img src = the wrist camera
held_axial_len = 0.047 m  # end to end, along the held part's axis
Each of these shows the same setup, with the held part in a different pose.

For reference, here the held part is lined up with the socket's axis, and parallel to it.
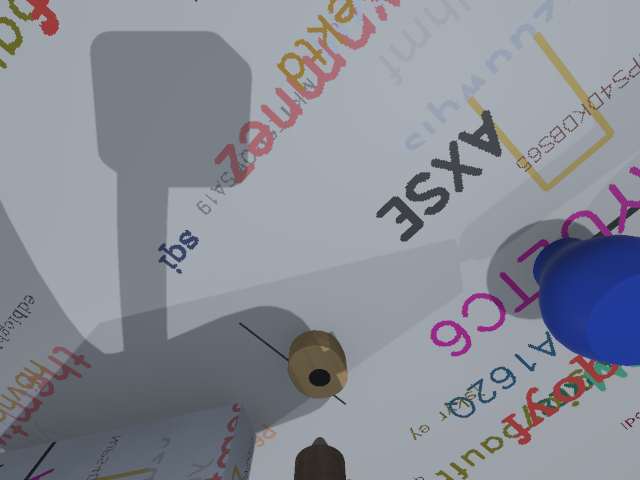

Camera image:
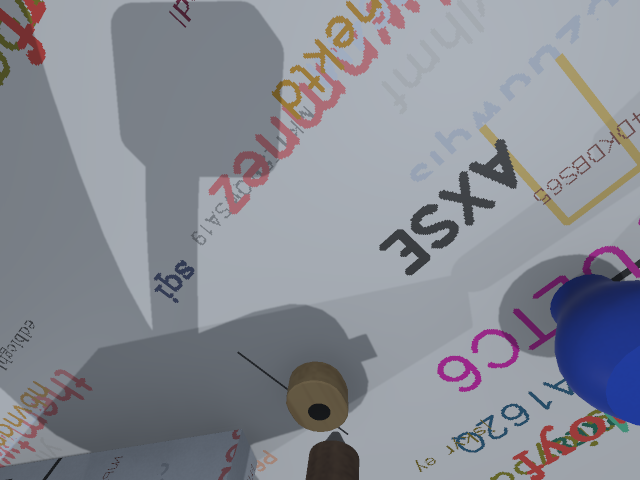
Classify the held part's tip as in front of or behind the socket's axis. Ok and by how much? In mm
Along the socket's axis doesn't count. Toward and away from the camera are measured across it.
10.8 mm in front
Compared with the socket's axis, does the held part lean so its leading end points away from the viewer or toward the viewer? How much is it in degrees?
2° toward
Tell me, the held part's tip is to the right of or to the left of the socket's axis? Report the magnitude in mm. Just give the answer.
5.4 mm right
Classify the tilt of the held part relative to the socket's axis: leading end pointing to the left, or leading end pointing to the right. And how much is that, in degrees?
3° right
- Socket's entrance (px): [319, 412]

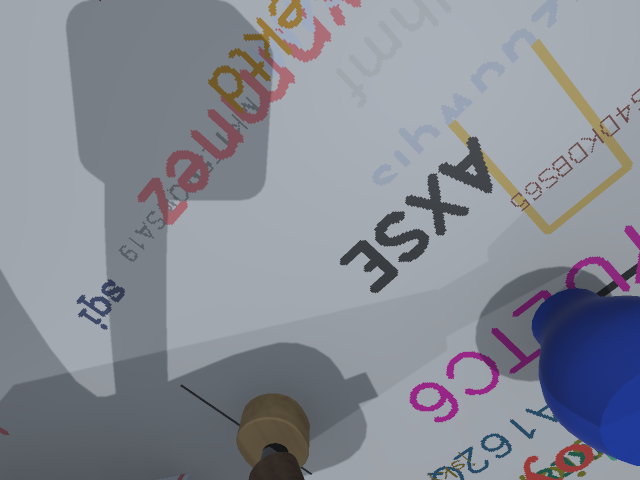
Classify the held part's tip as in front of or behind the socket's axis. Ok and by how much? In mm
3.7 mm in front
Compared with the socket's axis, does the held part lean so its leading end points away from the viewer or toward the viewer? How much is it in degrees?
4° away
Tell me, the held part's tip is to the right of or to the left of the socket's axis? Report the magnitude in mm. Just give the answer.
2.4 mm left
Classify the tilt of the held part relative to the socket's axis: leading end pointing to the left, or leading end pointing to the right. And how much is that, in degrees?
22° left
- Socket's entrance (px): [275, 453]

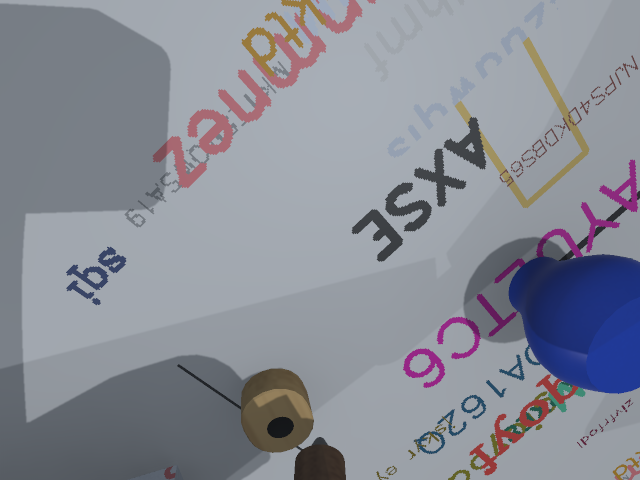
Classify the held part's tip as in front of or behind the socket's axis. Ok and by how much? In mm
4.4 mm behind
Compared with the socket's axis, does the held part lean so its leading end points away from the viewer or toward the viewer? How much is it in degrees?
1° toward
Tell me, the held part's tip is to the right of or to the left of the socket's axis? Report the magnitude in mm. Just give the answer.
10.3 mm right
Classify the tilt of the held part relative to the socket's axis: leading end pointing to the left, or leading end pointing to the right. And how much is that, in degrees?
11° right
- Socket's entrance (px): [280, 427]

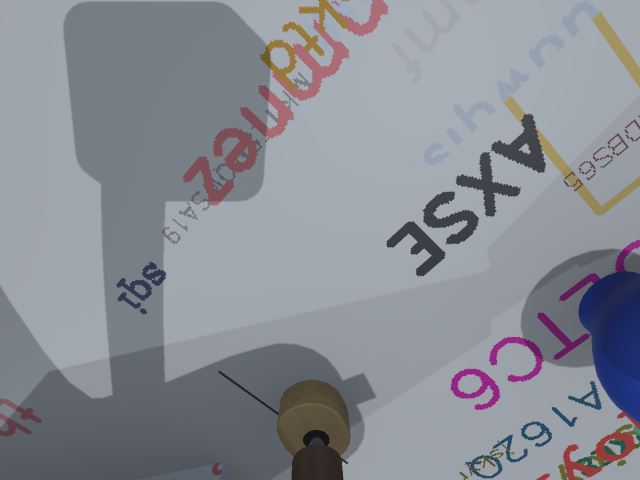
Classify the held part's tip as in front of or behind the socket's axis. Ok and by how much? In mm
0.1 mm behind
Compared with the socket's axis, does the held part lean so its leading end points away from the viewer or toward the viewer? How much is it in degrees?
0°
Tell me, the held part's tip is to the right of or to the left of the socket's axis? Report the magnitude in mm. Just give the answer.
0.1 mm right
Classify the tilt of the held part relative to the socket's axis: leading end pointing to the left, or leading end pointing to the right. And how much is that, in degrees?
1° left
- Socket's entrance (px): [316, 440]

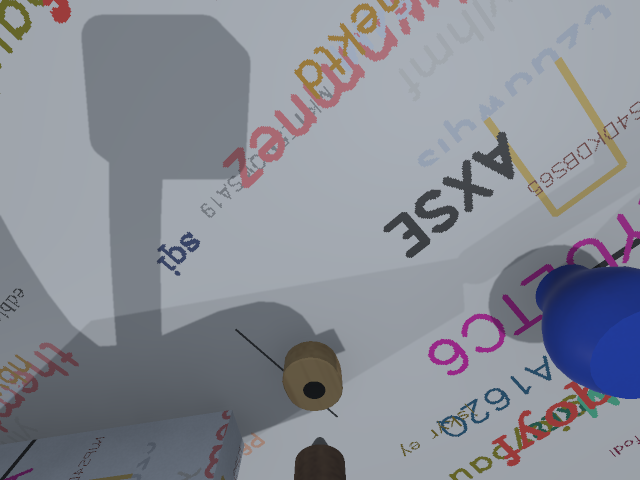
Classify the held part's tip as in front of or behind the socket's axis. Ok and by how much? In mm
2.3 mm in front
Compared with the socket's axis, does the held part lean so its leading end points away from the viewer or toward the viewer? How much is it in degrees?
0°
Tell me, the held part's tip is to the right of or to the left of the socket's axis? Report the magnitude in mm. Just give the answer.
1.8 mm right
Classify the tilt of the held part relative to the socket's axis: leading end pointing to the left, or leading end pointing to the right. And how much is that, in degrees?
0°
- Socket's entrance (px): [314, 390]

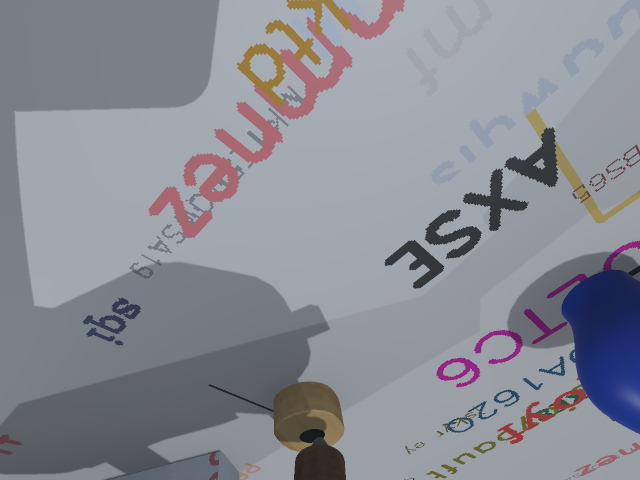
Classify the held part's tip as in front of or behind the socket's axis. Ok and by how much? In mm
3.3 mm in front
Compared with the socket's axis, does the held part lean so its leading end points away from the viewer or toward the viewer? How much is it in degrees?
15° away
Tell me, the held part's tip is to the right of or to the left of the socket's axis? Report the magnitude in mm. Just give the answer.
2.0 mm right
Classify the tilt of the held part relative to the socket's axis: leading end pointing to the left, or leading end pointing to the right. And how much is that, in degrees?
6° right
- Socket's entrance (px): [312, 436]
